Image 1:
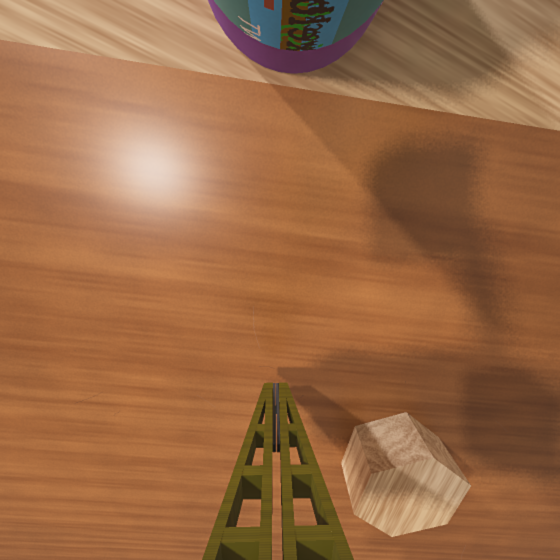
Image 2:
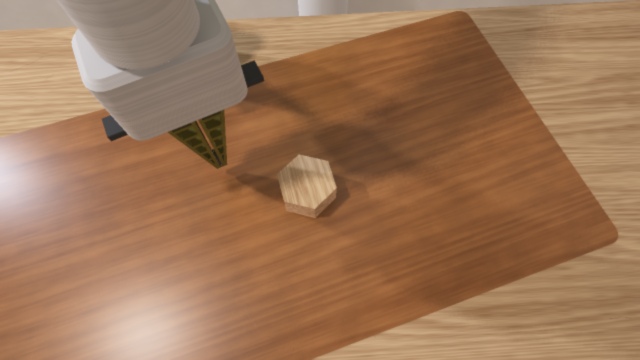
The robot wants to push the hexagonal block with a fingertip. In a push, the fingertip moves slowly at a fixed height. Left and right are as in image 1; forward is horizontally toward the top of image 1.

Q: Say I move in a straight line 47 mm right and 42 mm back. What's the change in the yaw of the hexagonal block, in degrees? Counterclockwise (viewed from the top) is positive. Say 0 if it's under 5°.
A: 0
